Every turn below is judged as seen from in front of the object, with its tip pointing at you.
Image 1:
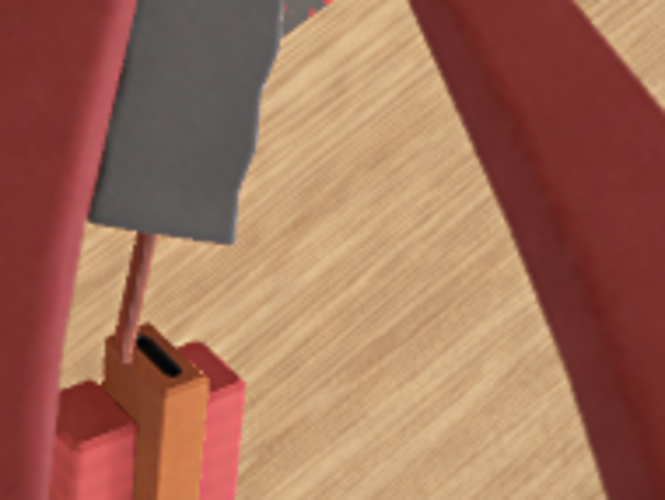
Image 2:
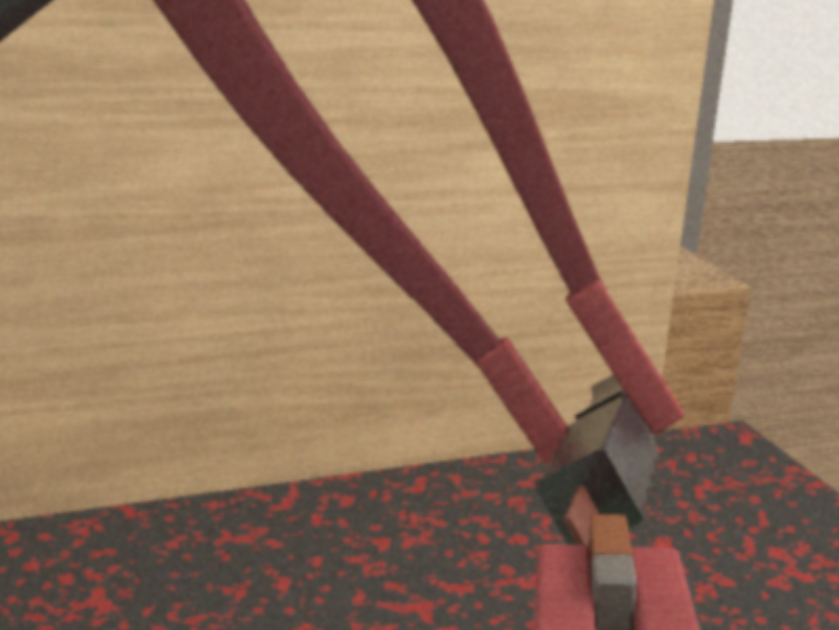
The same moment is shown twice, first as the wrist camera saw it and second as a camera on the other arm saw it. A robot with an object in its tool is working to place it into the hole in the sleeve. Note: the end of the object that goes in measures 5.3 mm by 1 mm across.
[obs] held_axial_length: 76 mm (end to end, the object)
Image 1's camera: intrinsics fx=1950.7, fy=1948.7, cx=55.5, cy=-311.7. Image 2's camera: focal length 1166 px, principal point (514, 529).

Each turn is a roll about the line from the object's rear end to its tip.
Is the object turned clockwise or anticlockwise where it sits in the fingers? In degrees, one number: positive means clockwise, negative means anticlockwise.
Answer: 4.1
